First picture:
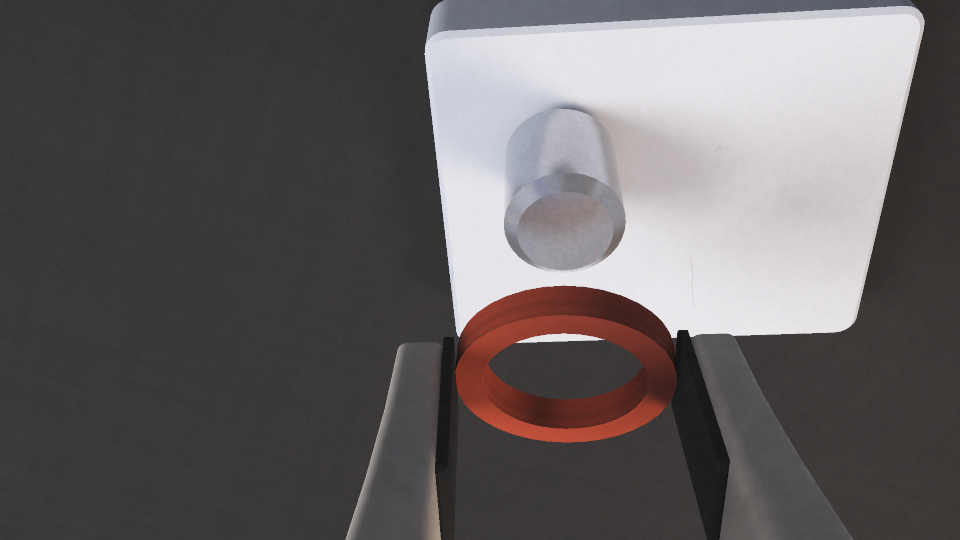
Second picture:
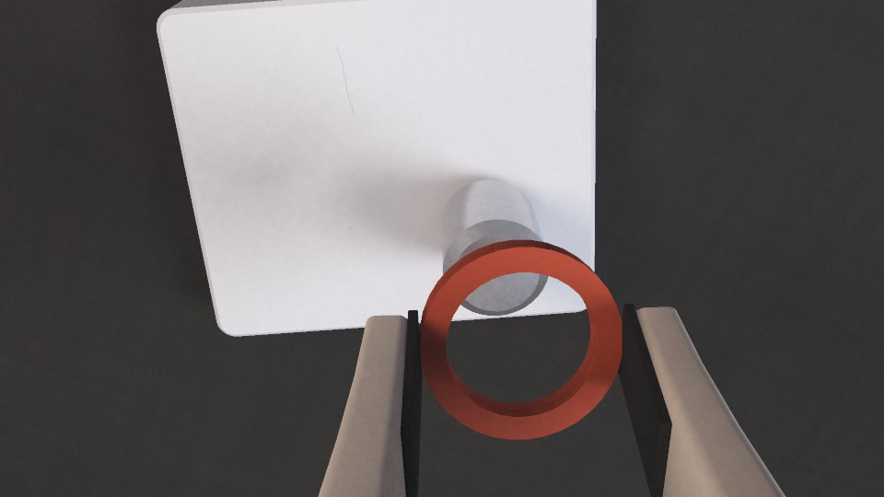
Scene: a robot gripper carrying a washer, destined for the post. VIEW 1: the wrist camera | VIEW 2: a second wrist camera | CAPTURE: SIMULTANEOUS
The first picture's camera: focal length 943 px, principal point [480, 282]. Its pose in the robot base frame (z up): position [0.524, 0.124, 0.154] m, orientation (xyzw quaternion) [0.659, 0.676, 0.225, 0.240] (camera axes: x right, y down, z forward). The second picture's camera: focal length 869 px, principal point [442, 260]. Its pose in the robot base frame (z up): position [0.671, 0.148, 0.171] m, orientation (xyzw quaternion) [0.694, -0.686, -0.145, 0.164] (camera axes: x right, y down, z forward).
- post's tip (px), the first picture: [565, 232]
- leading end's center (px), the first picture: [564, 354]
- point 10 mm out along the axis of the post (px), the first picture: [568, 273]
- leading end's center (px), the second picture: [517, 334]
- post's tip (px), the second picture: [497, 274]
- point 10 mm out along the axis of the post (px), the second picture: [502, 301]
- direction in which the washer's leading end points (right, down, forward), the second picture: [-0.05, -0.25, 0.97]
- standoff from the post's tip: 24.4 mm
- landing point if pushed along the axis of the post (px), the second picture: [502, 261]
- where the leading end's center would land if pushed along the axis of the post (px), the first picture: [558, 244]
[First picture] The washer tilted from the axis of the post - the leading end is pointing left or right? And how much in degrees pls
3° right
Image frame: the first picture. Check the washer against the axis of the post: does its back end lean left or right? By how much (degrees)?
3° left
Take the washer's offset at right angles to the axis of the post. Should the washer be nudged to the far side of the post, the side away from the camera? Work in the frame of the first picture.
No
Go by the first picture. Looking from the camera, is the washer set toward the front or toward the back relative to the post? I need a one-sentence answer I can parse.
It is set toward the back.
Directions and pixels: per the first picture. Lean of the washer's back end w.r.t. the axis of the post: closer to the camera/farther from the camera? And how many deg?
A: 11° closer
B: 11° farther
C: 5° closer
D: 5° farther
B
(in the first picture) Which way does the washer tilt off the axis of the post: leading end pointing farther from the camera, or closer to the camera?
closer
